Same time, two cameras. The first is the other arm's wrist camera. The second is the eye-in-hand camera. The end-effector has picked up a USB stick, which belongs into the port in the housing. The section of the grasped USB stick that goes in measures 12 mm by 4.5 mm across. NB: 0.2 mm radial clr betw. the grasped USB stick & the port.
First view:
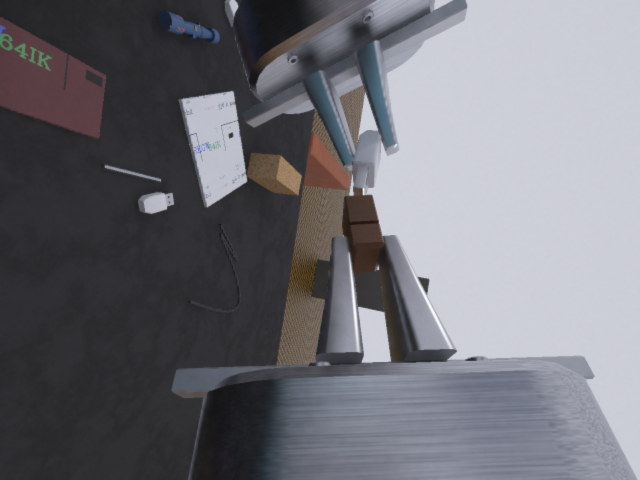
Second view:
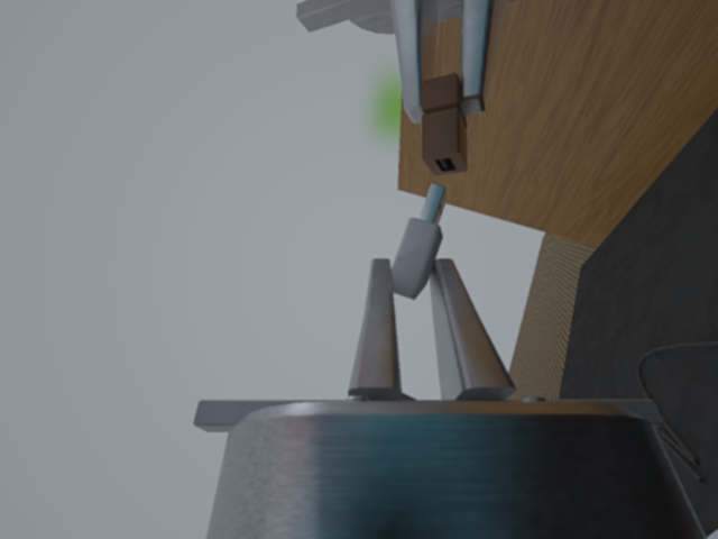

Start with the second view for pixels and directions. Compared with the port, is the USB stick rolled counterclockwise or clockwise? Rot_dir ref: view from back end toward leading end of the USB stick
clockwise
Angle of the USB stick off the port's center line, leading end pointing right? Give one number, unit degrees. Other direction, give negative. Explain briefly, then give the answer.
Leading end at [439, 191]
30 mm back along its center line: [408, 280]
If it were straight, that would be at [440, 285]
The difference has a component of 31.5 px left
At about 3.2 px/mm, that's 31.5 / 3.2 = 9.8 mm
Its back end leans asin(9.8 / 30) = 19° that way, so its leading end points right
So: +19
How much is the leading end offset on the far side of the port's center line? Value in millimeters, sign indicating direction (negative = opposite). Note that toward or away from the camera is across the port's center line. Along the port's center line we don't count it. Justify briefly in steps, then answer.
The second view: leading end at [439, 191], port at [445, 165]
The first view: leading end at [358, 197], port at [356, 211]
Let g be the gap along the axis, d the offset away from the second view's camera, and s the offset to the right in the second view
s ≈ -2.0 mm
In the second view it looks 7.7 mm out along the axis: 0.95 g + 0.32 d = 7.7
In the first view it looks 5.8 mm out along the axis: 0.75 g - 0.66 d + 0.01 s = 5.8
Solving: g = 8.0 mm, d = 0.3 mm
So: +0.3
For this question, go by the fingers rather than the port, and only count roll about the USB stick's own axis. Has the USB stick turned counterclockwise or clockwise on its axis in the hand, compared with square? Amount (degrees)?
counterclockwise, 18°
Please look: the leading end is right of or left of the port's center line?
left
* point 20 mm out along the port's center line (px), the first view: [350, 178]
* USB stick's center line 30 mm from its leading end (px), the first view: [370, 147]
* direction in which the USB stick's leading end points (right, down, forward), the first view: [-0.24, 0.85, -0.46]
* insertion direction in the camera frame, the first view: [0.07, 0.80, -0.59]
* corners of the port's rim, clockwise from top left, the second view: [433, 160], [450, 157], [456, 169], [442, 172]
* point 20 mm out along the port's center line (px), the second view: [446, 228]
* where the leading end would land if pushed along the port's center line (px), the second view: [439, 166]
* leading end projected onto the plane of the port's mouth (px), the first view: [361, 211]
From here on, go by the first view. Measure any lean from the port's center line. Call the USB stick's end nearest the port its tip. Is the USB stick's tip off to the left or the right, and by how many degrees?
The left, 19°
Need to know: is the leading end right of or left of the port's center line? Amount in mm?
right, 2.0 mm
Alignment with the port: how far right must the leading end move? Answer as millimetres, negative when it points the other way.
-2.0
